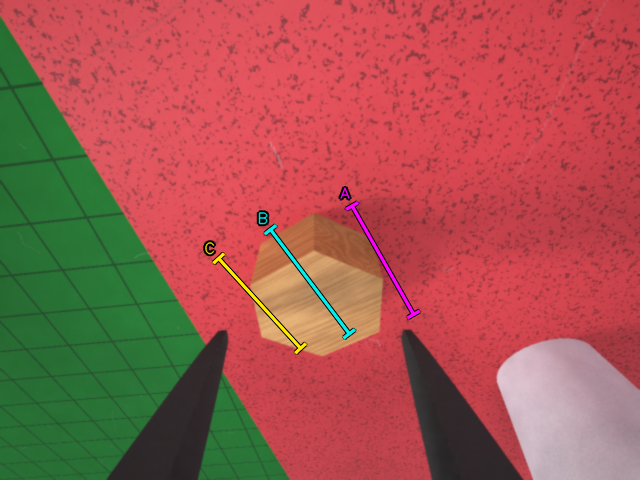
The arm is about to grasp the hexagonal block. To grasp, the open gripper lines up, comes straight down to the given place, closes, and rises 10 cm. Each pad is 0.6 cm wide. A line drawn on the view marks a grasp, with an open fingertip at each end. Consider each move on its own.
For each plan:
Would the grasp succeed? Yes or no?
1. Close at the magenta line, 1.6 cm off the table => No
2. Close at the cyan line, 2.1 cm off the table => Yes
